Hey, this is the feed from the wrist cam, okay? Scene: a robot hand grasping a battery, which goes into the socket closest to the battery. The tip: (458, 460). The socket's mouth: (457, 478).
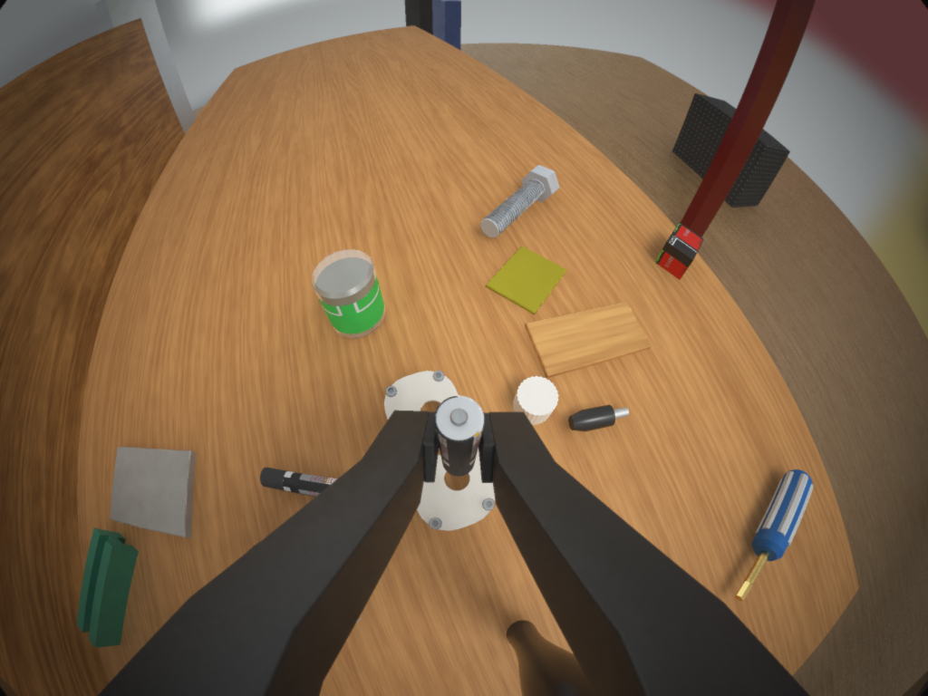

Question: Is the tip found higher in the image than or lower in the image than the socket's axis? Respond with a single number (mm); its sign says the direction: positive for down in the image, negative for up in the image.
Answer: 1

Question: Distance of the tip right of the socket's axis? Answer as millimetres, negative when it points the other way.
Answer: 1

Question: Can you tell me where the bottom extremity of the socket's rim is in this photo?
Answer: (456, 490)

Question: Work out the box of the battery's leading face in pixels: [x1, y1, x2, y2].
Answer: [442, 445, 474, 476]

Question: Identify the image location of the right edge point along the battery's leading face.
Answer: (474, 460)

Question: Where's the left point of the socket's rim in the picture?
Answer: (444, 478)

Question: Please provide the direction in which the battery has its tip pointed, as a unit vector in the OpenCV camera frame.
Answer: [-0.02, 0.50, 0.87]

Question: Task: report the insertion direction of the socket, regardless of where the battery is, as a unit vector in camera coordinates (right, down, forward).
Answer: [-0.02, 0.50, 0.87]

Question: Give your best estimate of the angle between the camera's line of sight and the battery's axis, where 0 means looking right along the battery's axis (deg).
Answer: 12°

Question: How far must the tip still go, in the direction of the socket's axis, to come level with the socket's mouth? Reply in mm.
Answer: Can't tell exactly from nearly end-on: about 38 to 54 mm. A side view would settle it.

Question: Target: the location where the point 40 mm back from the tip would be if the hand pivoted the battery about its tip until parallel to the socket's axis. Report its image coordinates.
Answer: (458, 424)

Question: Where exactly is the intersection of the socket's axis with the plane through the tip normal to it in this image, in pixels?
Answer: (456, 459)

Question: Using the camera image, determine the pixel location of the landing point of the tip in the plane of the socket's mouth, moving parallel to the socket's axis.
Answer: (458, 479)

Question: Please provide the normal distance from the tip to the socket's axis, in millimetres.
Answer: 1 mm
